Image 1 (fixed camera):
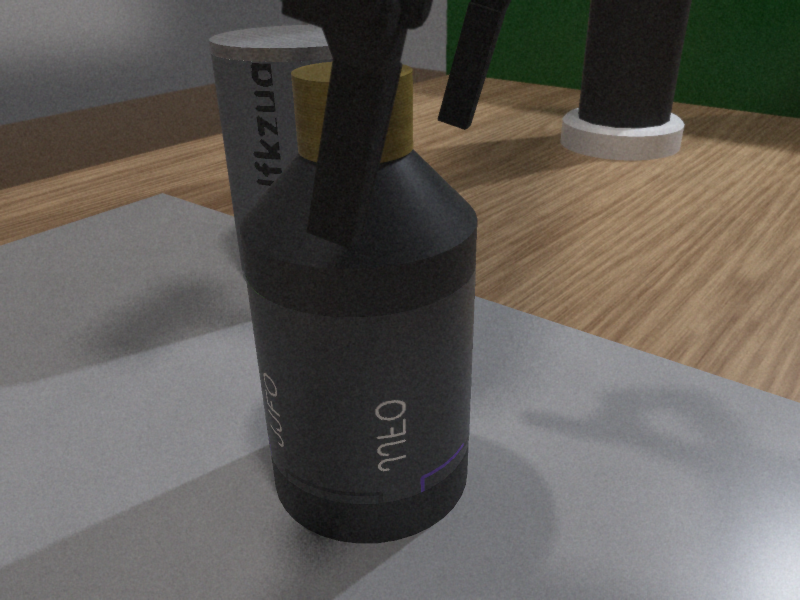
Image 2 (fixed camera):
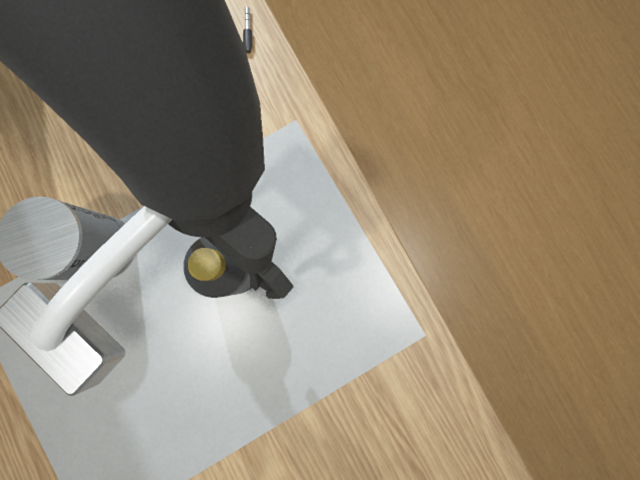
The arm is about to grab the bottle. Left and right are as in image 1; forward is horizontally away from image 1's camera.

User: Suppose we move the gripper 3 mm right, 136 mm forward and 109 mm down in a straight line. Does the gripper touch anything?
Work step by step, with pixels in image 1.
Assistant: Path of the gripper's tip: (407, 166) to (414, 296)
Height above the table: 99 mm to -10 mm
After 19 mm, a finger hits the bottle at (342, 248).
Answer: Yes.
